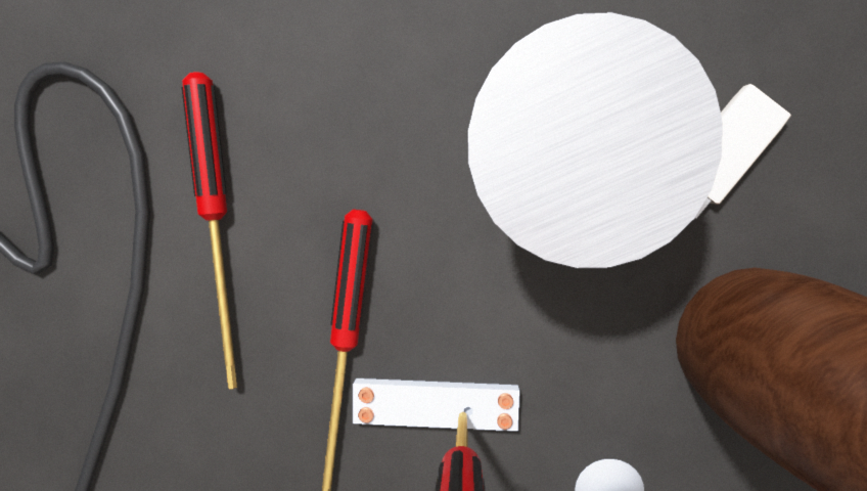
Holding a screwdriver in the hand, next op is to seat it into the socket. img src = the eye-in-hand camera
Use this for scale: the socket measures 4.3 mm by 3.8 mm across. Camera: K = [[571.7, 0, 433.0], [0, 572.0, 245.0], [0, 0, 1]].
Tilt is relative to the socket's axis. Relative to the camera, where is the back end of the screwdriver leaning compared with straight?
Toward the camera
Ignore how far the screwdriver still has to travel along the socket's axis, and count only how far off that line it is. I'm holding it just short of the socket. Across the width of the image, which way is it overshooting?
To the left.
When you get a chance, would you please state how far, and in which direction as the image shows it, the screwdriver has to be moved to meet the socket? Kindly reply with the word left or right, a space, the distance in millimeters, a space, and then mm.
right 2 mm
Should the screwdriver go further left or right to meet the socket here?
right
